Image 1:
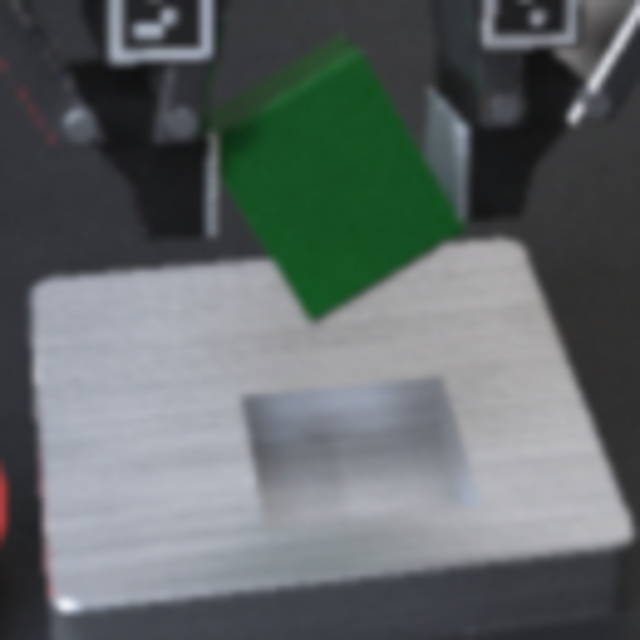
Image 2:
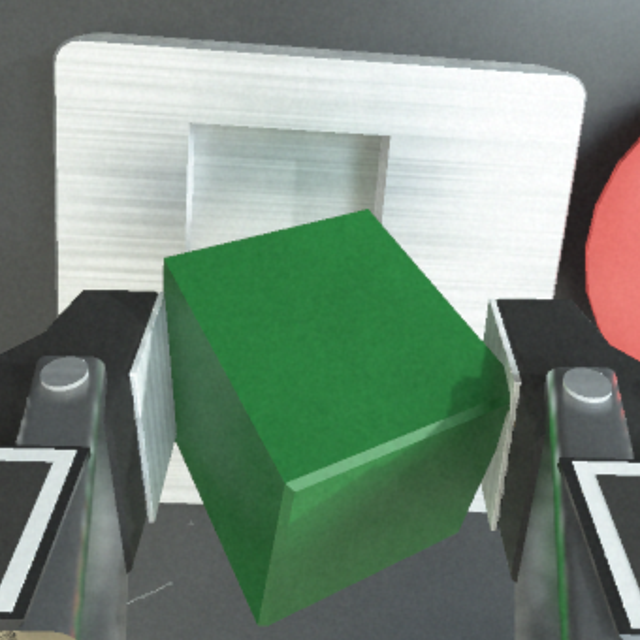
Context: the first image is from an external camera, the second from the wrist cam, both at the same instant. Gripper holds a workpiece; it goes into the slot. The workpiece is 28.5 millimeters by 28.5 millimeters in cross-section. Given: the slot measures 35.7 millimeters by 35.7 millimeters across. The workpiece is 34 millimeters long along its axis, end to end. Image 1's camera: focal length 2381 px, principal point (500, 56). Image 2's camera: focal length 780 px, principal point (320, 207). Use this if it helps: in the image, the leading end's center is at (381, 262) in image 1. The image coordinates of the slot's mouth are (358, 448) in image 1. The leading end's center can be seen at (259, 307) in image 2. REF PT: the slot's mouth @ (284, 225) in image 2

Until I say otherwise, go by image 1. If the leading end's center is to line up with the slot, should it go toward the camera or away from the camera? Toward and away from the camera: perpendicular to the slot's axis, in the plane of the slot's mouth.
Toward
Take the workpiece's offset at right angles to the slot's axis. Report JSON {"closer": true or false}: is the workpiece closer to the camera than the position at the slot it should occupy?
{"closer": false}
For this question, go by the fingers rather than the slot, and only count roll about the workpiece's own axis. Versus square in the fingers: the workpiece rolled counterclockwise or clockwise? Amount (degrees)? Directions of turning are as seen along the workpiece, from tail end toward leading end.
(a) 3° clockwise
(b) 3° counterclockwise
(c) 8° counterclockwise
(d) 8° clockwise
d
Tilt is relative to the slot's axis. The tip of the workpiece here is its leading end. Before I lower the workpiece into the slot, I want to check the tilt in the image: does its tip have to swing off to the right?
No
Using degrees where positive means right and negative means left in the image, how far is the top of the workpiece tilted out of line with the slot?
-31°
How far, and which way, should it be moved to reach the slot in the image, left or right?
4 mm left
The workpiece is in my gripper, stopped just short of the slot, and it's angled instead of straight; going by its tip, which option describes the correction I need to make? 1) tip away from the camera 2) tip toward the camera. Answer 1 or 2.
1
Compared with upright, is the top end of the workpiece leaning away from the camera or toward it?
away
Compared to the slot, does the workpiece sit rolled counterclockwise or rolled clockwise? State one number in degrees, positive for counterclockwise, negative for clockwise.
3
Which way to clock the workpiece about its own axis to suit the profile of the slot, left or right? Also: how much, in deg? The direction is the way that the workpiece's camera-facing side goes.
Left, 3°
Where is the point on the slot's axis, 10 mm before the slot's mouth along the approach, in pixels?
(358, 401)
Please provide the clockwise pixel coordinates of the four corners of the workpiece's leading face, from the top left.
(303, 289), (441, 205), (464, 233), (316, 323)
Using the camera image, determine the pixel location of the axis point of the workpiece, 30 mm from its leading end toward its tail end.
(286, 105)
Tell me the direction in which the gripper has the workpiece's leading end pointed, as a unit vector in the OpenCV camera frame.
[0.50, 0.85, 0.17]
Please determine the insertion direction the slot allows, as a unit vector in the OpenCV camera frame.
[-0.03, 0.88, 0.48]
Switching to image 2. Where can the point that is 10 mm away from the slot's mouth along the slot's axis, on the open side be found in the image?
(285, 242)
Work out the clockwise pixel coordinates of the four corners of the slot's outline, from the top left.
(189, 122), (390, 135), (371, 320), (183, 311)
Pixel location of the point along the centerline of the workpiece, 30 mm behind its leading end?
(372, 487)
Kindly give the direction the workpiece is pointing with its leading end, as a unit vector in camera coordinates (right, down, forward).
[-0.47, -0.59, 0.65]
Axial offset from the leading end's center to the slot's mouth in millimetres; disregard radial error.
37 mm
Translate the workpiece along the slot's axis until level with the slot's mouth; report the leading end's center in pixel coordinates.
(263, 228)
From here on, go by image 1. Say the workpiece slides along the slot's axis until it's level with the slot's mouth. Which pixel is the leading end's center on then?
(379, 443)
